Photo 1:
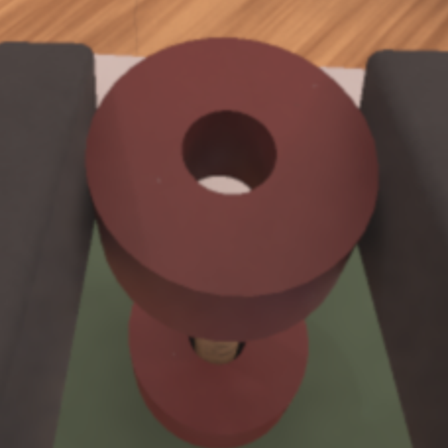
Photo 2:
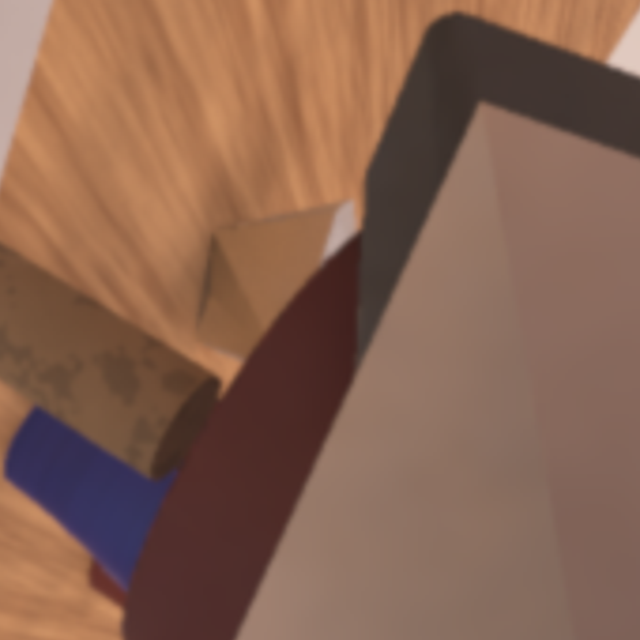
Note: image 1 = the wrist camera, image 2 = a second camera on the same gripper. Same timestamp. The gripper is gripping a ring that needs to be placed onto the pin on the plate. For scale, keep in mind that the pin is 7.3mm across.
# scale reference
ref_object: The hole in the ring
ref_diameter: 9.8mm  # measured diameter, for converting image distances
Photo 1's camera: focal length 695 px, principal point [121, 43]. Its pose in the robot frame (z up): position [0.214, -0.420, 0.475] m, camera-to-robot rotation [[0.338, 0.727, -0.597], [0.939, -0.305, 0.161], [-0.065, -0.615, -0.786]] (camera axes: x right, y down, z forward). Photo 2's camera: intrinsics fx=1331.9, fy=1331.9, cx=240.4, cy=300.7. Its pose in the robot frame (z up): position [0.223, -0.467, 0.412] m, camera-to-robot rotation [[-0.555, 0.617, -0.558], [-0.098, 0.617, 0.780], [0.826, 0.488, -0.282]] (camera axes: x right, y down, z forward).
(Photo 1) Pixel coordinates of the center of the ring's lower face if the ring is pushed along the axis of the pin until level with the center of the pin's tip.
[219, 228]
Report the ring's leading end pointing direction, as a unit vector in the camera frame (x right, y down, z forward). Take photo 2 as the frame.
[-0.82, -0.49, 0.28]
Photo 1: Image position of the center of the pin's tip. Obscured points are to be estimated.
[230, 244]
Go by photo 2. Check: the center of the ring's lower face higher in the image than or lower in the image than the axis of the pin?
Higher
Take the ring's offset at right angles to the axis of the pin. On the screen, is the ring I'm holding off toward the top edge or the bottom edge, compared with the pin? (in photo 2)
top
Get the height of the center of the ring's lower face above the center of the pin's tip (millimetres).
4.4 mm
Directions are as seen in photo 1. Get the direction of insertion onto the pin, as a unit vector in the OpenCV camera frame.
[0.06, 0.61, 0.79]
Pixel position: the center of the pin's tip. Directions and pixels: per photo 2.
[186, 428]
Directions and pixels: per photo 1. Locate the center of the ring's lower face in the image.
[221, 213]
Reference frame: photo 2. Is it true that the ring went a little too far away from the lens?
Yes
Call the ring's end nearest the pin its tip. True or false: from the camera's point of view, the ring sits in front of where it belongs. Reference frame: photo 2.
False
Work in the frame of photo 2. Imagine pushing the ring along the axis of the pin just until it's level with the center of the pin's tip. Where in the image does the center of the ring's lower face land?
[210, 397]
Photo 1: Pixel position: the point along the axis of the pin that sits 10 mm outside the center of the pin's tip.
[235, 210]
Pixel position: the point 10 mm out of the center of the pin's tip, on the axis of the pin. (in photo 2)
[329, 518]
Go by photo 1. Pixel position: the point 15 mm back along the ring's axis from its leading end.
[228, 153]
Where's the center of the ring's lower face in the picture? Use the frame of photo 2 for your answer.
[272, 435]
